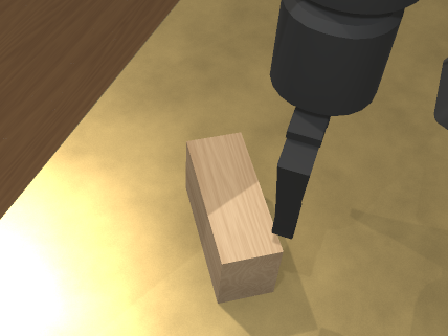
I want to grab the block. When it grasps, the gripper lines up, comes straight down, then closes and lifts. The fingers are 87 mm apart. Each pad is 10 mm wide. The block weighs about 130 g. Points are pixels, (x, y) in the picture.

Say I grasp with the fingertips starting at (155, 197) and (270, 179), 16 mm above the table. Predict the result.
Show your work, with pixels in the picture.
Way in: clear.
The fingers overlap it by 39 mm from their tips.
Width at the pads: 39 mm
Once gripped, the pads press on it head-on.
Weight: about 130 g
Center of mass: (229, 216), 33 mm horizontally from the middle of where it's gripped
The pads can hold that.
Answer: It's held firmly, and lifts cleanly.
